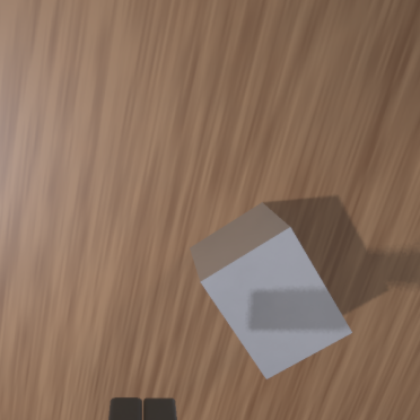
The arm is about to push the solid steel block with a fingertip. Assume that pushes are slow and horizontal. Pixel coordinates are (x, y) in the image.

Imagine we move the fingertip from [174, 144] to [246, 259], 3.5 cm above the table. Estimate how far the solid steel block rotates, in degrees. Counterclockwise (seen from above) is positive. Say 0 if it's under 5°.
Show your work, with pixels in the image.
In the image, it goes mostly down.
The center of mass is at [264, 286]. Projected to the push's height, it's at [271, 297].
The push's line passes through the center of mass.
Pushing down, through the center of mass, slides it with almost no turn.
Answer: 0
